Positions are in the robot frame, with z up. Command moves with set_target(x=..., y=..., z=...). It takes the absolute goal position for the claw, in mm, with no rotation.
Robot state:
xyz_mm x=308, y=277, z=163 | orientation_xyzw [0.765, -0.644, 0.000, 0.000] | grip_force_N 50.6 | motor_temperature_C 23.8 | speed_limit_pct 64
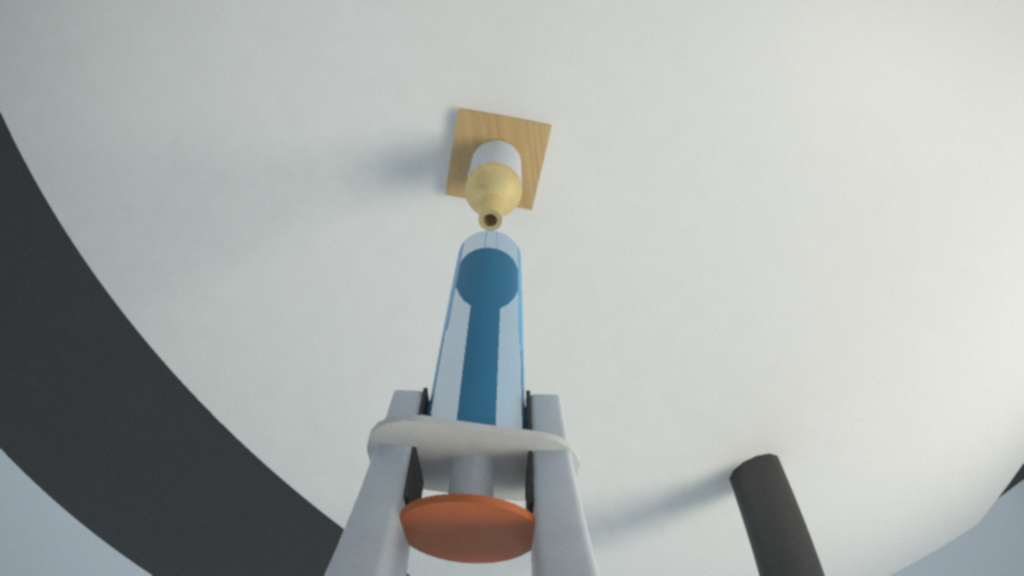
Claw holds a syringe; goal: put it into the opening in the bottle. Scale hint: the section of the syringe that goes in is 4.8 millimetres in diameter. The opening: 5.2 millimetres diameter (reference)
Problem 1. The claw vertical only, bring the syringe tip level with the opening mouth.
set_target(x=308, y=277, z=154)
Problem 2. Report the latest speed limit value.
64%
